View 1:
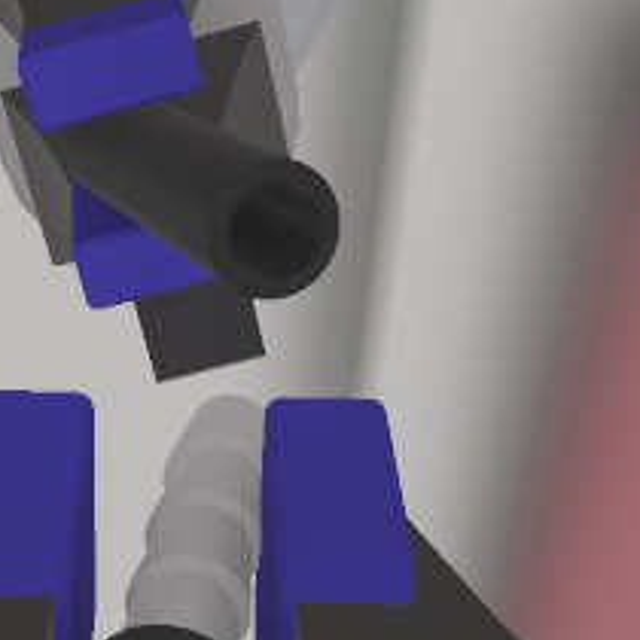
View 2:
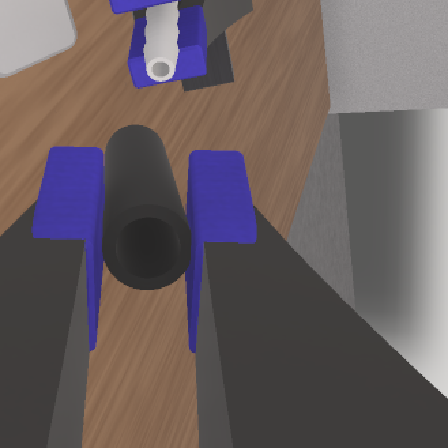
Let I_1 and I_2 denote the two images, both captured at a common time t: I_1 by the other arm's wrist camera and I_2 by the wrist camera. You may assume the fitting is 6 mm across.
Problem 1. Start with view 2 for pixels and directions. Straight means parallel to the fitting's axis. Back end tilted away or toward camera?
toward
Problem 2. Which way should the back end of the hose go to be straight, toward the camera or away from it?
Away from the camera, by 27°.
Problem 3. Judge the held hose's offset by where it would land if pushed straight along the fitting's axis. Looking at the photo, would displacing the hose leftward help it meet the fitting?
No
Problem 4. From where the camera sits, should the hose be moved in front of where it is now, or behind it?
in front
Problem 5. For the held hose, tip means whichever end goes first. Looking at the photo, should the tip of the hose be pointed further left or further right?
It should be pointed further right.
